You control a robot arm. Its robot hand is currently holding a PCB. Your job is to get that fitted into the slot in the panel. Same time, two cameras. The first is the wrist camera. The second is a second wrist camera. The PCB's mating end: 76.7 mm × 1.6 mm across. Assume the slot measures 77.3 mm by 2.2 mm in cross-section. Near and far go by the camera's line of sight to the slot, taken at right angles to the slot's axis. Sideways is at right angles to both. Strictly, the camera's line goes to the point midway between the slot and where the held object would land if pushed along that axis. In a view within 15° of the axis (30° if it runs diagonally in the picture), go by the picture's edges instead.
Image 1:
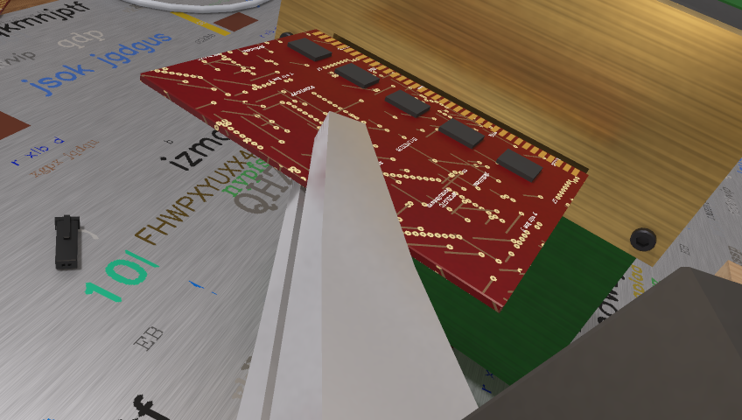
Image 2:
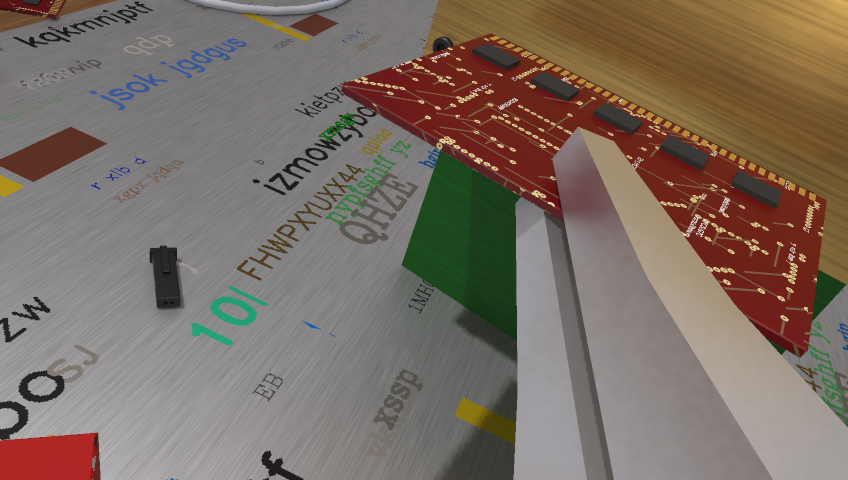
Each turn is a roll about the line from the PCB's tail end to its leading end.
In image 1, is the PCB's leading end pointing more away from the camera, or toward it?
away
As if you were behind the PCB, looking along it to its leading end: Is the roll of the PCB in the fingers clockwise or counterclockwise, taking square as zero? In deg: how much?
counterclockwise, 13°
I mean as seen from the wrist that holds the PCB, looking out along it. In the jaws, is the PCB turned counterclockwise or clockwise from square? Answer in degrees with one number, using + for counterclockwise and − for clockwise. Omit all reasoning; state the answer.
13
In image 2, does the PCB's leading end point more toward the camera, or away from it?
away
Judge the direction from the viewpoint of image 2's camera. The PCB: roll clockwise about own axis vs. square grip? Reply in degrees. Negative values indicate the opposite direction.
-13
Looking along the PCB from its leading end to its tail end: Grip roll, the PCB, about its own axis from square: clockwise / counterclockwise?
clockwise
